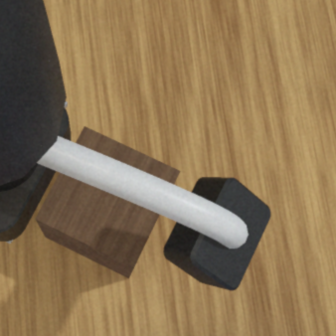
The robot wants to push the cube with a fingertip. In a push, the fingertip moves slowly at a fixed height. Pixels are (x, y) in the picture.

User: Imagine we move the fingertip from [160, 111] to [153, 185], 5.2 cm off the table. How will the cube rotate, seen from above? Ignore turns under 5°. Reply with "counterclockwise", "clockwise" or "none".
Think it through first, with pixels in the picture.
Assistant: In the picture, it goes mostly down.
The center of mass is at [107, 206]. Projected to the push's height, it's at [108, 199].
The push's line passes right of the center of mass.
Pushing down, right of the center of mass, turns it clockwise.
Answer: clockwise
